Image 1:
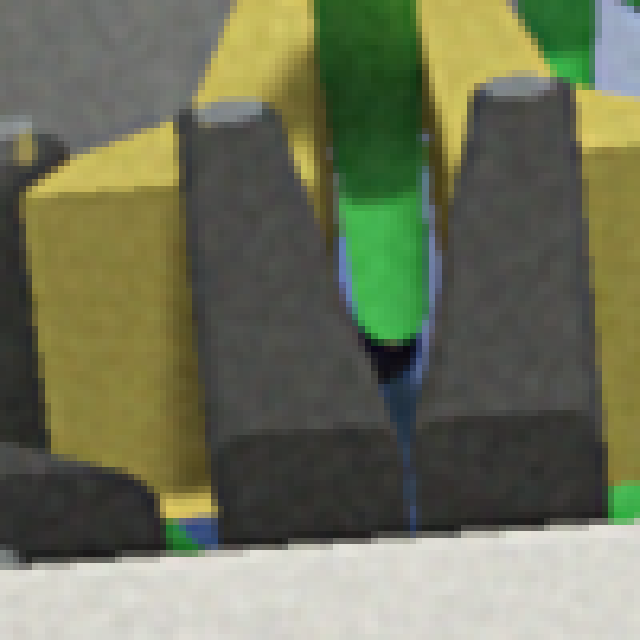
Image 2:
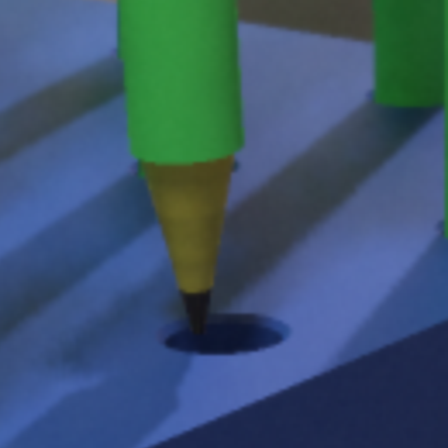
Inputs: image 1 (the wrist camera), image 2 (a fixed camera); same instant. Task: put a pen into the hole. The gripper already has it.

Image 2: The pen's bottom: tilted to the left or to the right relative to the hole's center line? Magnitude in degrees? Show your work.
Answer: Bottom at (198, 332)
20 mm back along its center line: (182, 71)
If it were straight, that would be at (193, 68)
The difference has a component of 11.2 px to the left
At about 14.02 px/mm, that's 11.2 / 14.02 = 0.8 mm
Its top leans asin(0.8 / 20) = 2° that way, so its bottom points to the right
Answer: Right, 2°

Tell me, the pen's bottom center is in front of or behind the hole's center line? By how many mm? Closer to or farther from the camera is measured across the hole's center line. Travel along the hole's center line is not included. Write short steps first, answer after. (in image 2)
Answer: Image 2: bottom at (198, 332), hole at (223, 333)
Image 1: bottom at (395, 342), hole at (380, 344)
Let g be the gap along the axis, d the offset away from image 2's camera, and s the offset to the right in image 2
s ≈ -1.8 mm
In image 2 it looks 0.1 mm out along the axis: 0.95 g + 0.31 d = 0.1
In image 1 it looks -0.2 mm out along the axis: 0.27 g - 0.94 d + 0.22 s = -0.2
Solving: g = 0.2 mm, d = -0.2 mm
Answer: In front, 0.2 mm

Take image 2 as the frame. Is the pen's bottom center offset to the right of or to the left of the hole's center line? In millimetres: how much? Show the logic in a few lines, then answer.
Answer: Bottom at (198, 332), hole at (223, 333)
Gap along the axis ≈ 0.2 mm
Pushed straight in, it lands at (198, 334)
Its miss has a component of 25.2 px to the left
Scale that way ≈ 13.7 px/mm
Offset = 25.2 / 13.7 = 1.8 mm
Answer: Left, 1.8 mm
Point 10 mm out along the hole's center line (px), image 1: (373, 320)
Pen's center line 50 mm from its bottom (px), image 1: (380, 179)
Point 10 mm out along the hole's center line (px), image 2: (221, 203)
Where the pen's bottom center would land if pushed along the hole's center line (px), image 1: (396, 342)
